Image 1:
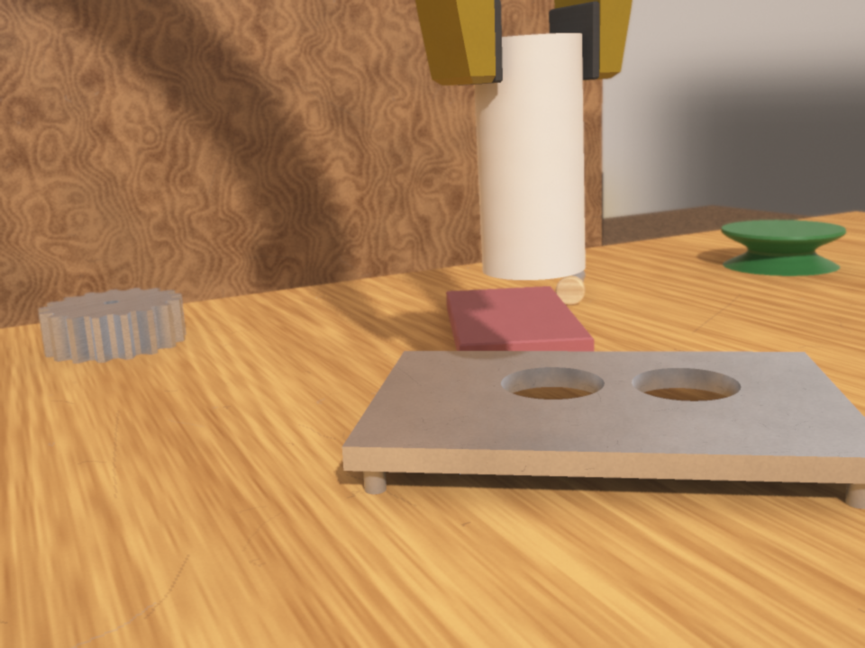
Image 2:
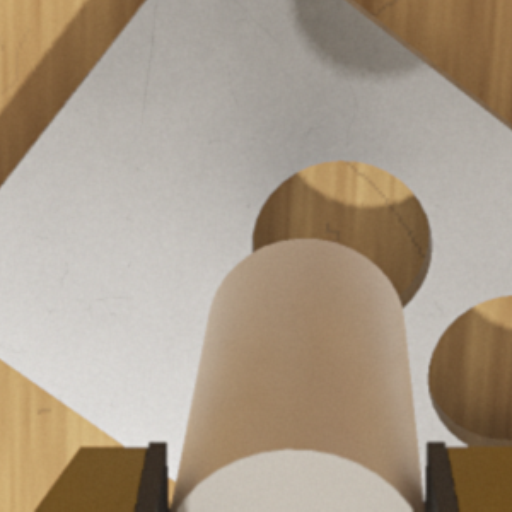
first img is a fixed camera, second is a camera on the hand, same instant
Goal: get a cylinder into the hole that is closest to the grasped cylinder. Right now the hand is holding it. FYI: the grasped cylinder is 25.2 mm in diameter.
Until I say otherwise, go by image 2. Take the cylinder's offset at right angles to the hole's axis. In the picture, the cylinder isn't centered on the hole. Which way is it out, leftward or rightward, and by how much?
Leftward, 5 mm
